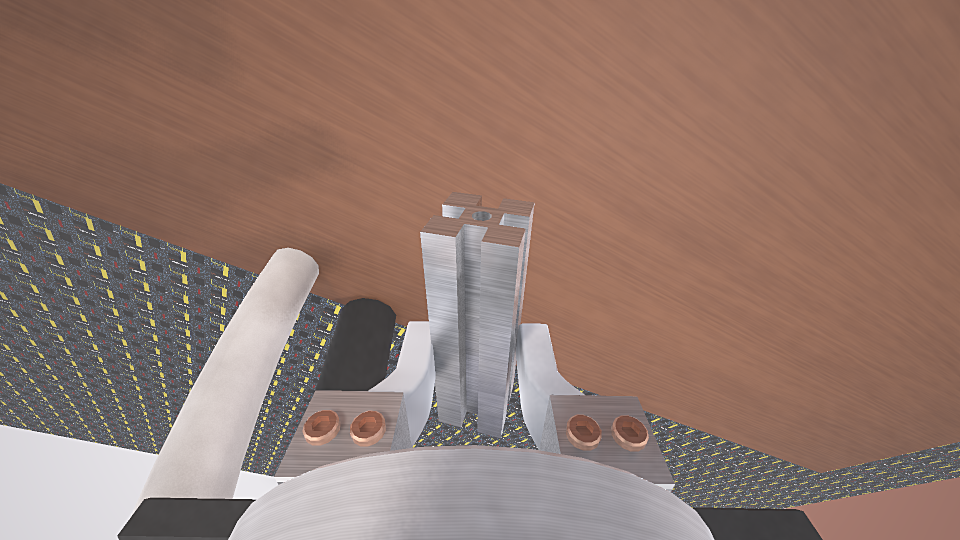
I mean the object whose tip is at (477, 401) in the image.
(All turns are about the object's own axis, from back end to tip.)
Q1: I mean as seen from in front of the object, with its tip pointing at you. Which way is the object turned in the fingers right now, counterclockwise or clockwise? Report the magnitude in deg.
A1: Counterclockwise, 14.8 degrees
